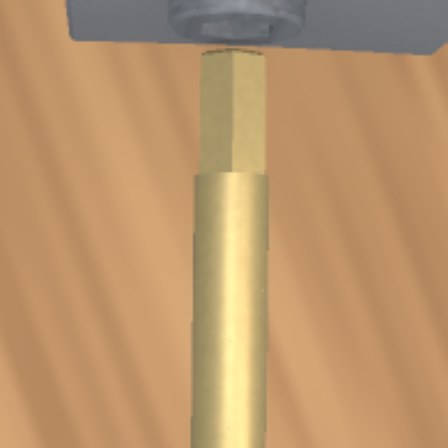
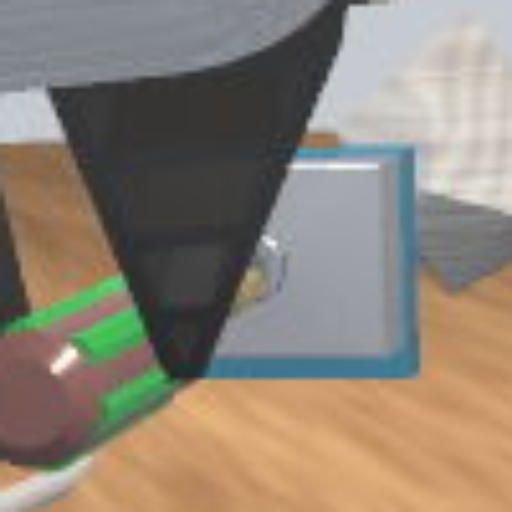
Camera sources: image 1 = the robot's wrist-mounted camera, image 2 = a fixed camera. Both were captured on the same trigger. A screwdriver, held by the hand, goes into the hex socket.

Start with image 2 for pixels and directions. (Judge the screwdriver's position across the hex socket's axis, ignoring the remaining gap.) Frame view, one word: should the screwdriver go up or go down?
up
